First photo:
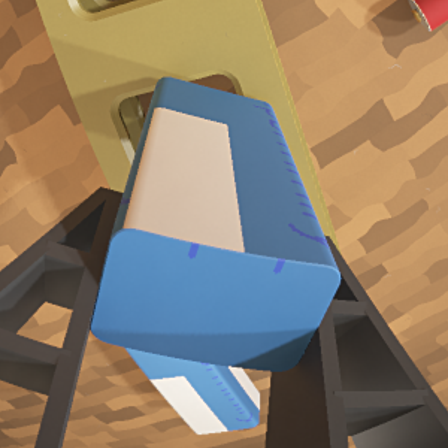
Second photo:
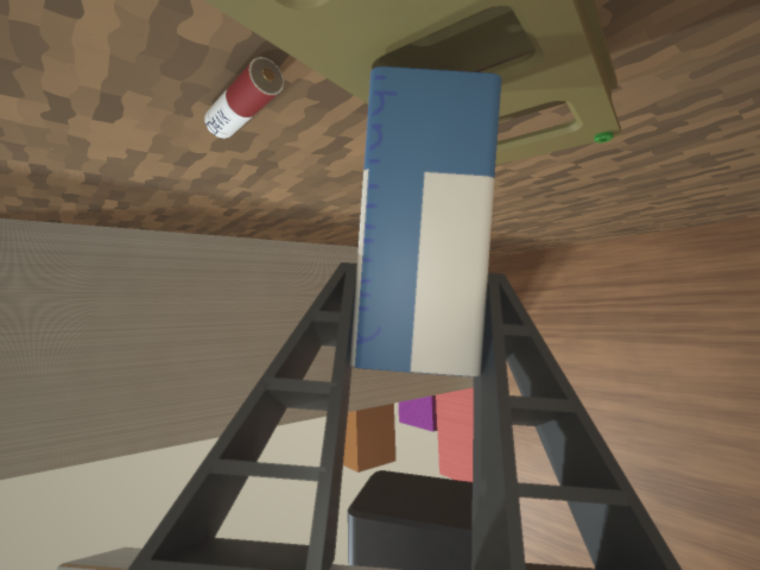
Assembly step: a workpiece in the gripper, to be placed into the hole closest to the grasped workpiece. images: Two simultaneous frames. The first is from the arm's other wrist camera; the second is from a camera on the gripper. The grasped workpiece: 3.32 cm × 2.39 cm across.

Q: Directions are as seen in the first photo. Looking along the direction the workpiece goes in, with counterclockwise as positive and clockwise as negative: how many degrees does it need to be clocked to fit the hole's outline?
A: 34°
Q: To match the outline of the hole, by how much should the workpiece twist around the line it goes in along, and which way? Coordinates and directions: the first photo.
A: Anticlockwise, 34°.
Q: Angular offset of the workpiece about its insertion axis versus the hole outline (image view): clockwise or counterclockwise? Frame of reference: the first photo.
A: clockwise
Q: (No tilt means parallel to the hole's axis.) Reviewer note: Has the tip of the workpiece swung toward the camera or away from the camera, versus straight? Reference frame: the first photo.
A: The tip has swung 4° away from the camera.
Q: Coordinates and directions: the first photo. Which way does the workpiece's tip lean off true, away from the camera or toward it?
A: Away
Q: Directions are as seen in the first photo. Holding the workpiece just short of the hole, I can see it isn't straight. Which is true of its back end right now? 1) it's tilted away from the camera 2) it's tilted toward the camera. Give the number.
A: 2
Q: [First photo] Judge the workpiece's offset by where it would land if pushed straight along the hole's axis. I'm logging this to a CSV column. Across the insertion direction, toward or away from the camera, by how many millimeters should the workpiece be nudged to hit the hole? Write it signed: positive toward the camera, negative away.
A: -5
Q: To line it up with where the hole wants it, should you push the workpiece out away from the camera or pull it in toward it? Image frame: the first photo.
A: Push out
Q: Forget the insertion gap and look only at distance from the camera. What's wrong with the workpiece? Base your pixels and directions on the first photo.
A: Too close to the camera.
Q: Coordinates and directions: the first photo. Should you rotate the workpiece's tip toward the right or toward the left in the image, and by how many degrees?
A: Toward the right, 6°
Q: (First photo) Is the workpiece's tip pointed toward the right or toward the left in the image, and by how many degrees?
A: Toward the left, 6°
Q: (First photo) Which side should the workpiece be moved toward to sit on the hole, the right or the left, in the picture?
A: left
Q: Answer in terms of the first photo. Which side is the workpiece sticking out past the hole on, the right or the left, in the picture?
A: right
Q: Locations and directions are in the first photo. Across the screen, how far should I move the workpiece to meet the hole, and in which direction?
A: 6 mm to the left
